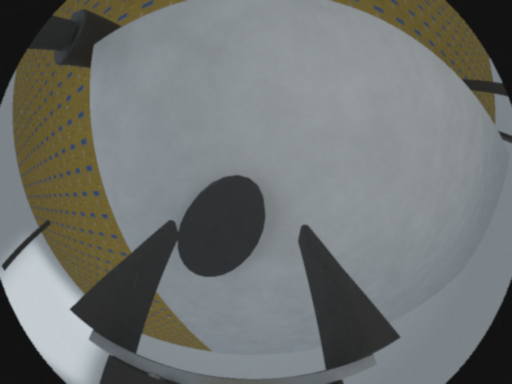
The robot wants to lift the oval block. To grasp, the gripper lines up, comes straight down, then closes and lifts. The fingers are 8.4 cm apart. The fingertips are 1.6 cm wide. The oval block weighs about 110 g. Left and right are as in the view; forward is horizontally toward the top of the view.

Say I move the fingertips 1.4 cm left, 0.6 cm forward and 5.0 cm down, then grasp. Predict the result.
It slips out as the fingers close.
